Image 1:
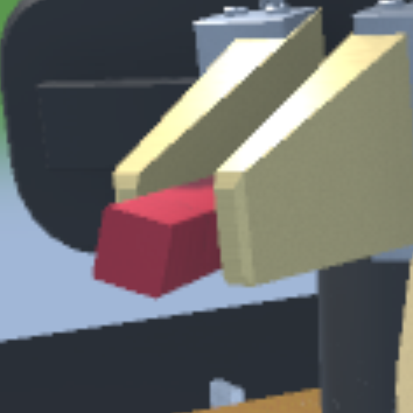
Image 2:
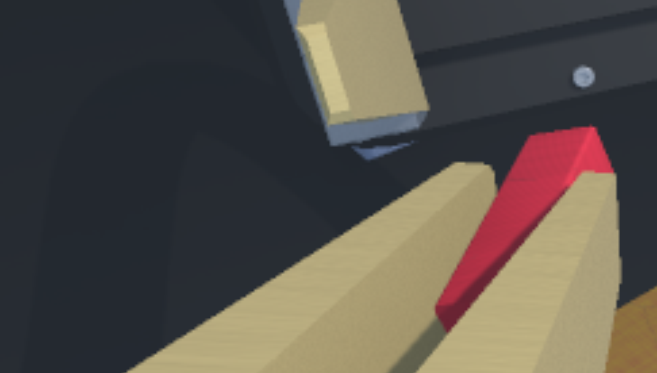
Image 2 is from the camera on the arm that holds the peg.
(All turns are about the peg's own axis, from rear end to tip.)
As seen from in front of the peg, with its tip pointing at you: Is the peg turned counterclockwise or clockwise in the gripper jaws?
clockwise

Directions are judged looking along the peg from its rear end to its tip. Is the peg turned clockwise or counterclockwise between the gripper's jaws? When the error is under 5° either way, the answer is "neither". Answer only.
counterclockwise
